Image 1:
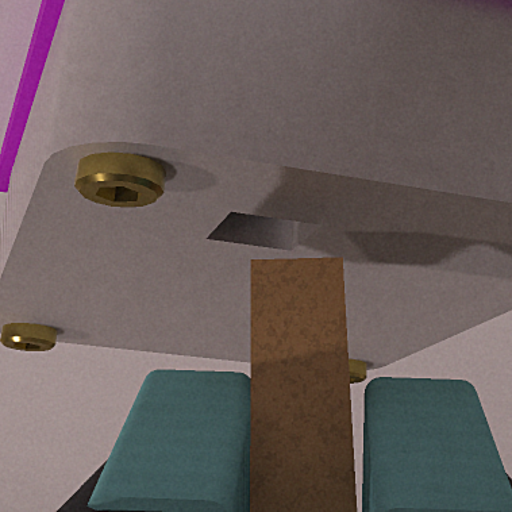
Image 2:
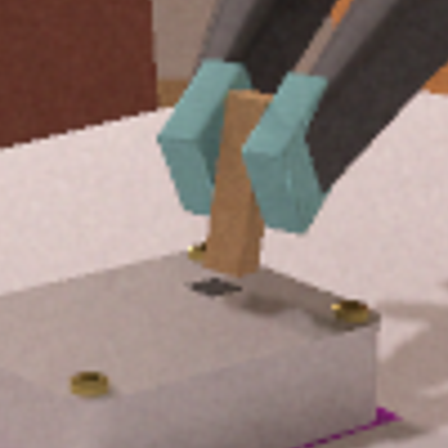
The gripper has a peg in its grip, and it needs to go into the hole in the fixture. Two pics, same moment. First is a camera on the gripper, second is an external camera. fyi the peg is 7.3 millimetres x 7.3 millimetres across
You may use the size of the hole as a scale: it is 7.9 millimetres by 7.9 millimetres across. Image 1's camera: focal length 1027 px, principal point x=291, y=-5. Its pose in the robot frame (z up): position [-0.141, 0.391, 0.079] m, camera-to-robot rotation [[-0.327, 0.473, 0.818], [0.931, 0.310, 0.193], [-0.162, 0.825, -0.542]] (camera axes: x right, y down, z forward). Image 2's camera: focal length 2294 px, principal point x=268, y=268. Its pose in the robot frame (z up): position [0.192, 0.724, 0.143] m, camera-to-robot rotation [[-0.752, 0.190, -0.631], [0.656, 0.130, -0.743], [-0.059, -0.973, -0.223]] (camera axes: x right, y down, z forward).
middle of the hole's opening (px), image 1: x=262, y=232
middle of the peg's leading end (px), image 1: x=297, y=277
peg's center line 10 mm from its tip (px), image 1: x=300, y=401
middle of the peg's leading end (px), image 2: x=230, y=269
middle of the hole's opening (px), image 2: x=213, y=287
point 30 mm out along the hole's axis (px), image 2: x=217, y=125
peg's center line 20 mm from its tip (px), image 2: x=246, y=160
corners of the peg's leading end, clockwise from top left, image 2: x=202, y=267, x=222, y=262, x=257, y=271, x=238, y=277
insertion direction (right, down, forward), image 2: [-0.03, 0.95, 0.32]
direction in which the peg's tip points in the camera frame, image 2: [-0.15, 0.96, 0.23]
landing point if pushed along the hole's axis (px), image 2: x=229, y=290
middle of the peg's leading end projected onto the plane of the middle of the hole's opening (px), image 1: x=298, y=232
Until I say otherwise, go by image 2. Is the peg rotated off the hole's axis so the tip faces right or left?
left
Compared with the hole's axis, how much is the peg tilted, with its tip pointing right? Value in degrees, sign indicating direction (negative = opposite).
-7
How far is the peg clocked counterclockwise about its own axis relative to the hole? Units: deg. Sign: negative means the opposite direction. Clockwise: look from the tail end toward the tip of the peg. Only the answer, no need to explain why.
20
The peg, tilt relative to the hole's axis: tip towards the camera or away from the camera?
towards
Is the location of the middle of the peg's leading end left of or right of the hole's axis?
right
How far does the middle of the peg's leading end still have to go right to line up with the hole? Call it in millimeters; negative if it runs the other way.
-2.9
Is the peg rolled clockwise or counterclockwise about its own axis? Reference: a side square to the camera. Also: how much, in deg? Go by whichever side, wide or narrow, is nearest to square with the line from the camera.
Hard to tell from this view: probably between 50° clockwise and 1° counterclockwise. A closer look or another angle would help.
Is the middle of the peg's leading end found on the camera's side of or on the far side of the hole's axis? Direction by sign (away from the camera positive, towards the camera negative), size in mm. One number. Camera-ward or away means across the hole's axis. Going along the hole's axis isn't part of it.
-1.2
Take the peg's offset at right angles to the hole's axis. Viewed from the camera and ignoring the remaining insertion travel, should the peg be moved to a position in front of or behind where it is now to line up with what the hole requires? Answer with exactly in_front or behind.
behind
